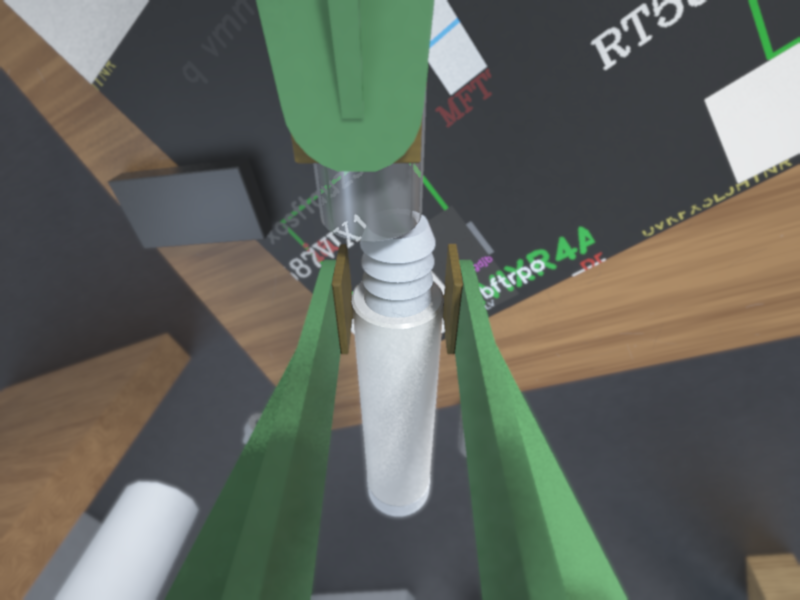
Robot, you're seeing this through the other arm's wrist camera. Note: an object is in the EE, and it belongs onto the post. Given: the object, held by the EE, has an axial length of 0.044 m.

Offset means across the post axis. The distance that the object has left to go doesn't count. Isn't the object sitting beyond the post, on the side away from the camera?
No
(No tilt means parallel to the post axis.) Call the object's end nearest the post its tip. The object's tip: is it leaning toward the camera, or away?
away
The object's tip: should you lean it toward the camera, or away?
toward
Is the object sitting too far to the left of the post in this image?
Yes
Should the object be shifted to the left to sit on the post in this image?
No
